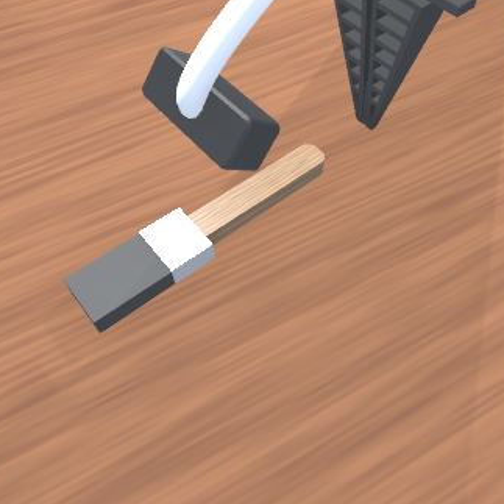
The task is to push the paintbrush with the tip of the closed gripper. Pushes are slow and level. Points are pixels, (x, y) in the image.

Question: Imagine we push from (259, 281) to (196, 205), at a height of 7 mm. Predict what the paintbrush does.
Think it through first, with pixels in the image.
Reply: In the image, it goes mostly up.
The center of mass is at (197, 232).
The push's line passes right of the center of mass.
Pushing up, right of the center of mass, turns it counterclockwise.
Answer: It slides, and turns counterclockwise by about 25° (seen from above).
